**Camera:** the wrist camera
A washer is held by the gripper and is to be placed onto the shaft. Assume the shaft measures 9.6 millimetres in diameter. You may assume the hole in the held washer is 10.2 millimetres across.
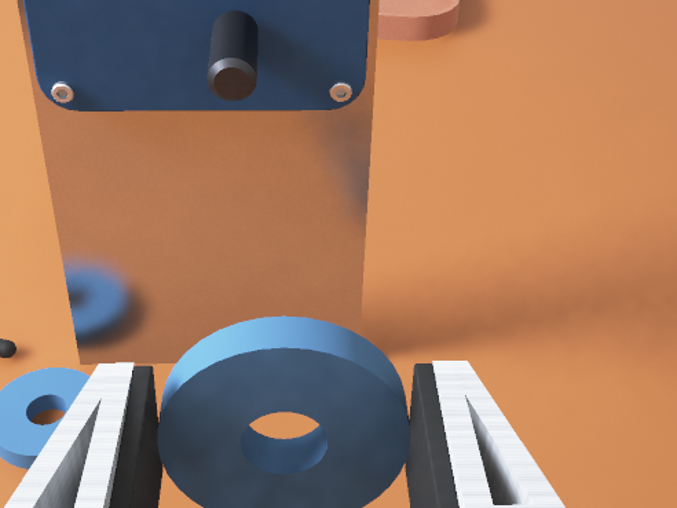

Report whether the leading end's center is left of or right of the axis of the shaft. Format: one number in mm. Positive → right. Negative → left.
+9
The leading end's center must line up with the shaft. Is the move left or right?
Left
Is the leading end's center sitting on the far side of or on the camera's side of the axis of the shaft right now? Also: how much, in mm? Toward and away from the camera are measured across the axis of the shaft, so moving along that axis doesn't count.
5 mm to the camera's side
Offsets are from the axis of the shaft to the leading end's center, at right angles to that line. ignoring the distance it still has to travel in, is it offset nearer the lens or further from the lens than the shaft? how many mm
nearer the lens, 5 mm
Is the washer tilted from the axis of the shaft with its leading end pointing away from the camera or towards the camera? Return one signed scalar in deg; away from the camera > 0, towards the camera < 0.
+4
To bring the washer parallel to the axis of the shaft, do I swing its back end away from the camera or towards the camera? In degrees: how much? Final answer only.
4 degrees away
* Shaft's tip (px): (231, 83)
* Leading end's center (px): (284, 409)
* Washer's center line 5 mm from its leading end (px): (284, 439)
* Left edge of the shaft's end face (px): (213, 82)
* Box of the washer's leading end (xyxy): [162, 315, 405, 491]
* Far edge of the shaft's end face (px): (231, 98)
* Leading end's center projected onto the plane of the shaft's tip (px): (281, 60)
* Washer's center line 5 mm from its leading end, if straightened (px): (284, 441)
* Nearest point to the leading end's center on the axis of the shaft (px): (207, 436)
